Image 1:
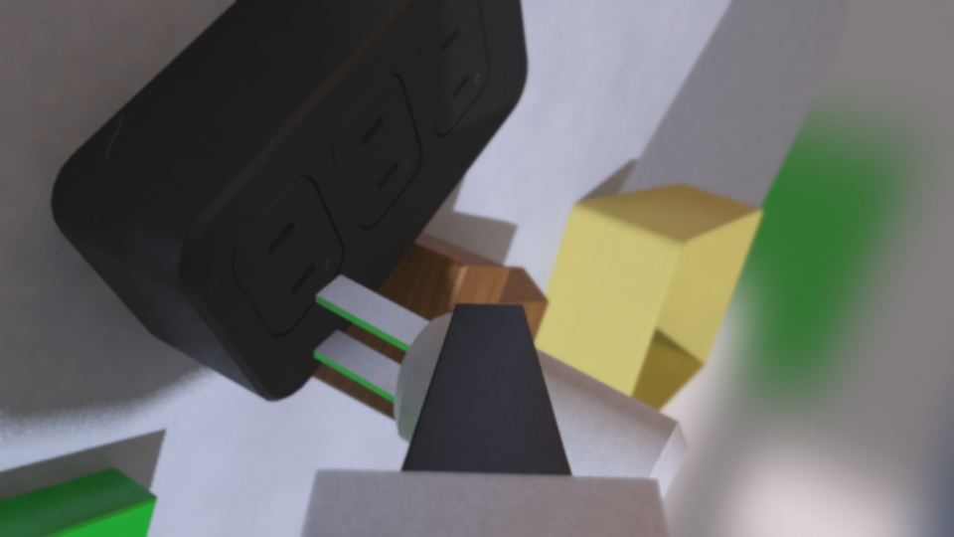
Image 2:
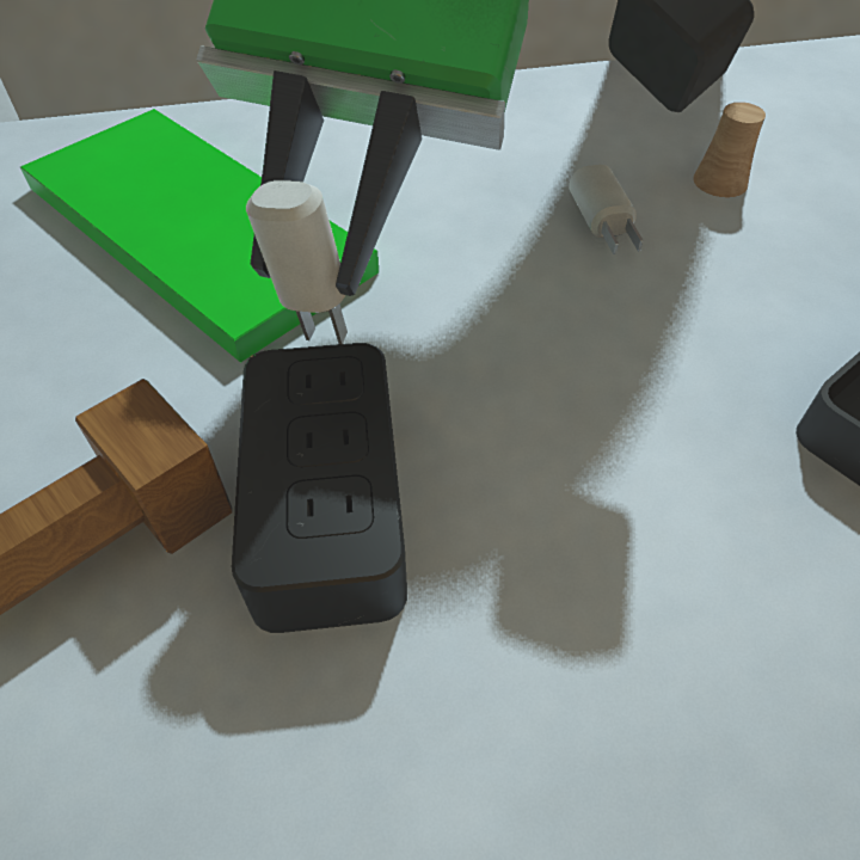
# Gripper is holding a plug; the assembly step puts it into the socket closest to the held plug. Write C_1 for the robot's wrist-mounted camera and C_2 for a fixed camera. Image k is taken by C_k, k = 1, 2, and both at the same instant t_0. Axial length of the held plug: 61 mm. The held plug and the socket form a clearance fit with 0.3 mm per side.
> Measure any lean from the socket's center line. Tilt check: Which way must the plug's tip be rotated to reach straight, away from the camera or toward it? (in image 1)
The tip must be rotated 6° away from the camera.
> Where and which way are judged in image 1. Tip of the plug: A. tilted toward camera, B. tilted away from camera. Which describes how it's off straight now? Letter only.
A
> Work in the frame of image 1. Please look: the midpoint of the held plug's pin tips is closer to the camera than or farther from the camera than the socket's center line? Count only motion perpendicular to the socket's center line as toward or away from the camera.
closer
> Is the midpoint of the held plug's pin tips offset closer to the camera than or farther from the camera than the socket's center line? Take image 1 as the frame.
closer
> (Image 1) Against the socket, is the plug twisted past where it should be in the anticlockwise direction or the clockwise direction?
clockwise
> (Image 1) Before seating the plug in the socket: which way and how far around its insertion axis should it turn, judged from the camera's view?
counterclockwise 21°
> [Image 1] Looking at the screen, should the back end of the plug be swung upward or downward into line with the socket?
upward
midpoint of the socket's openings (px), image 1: (292,259)
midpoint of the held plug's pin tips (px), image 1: (325,315)
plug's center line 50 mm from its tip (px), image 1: (595,464)
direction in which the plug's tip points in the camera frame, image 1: [-0.85, -0.42, 0.32]
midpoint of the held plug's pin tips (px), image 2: (327,336)
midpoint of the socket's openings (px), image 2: (325,379)
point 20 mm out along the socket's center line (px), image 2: (319,341)
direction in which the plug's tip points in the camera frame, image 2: [0.12, 0.61, 0.79]
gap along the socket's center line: 14 mm
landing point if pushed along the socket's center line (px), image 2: (331,364)
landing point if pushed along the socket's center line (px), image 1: (261,283)
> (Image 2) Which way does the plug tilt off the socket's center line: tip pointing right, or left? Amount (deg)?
right, 7°
